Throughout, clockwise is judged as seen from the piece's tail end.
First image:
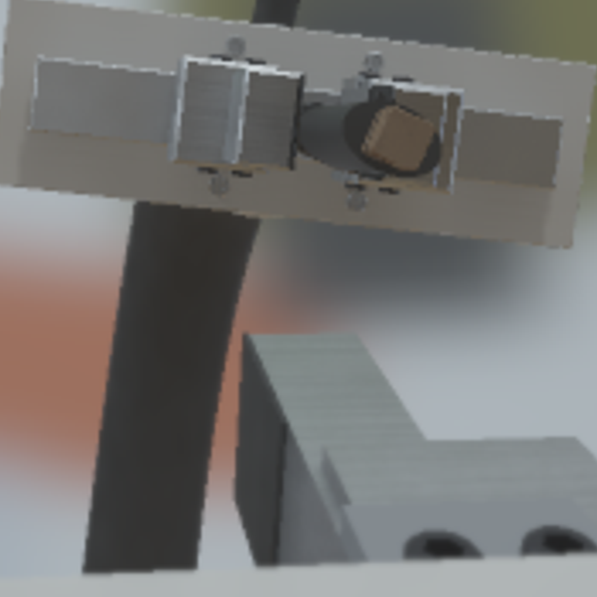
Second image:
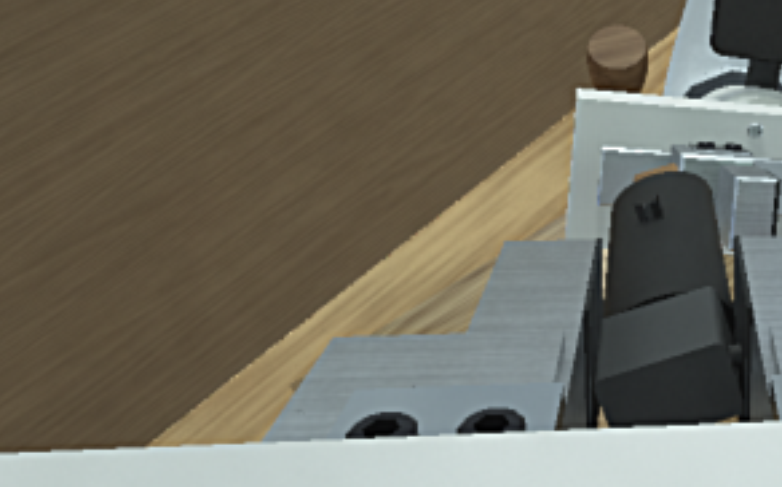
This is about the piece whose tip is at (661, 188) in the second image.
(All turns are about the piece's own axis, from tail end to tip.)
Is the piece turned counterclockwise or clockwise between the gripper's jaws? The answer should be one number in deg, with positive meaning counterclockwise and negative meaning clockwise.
17

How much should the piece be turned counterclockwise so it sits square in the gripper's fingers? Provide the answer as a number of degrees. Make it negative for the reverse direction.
-17
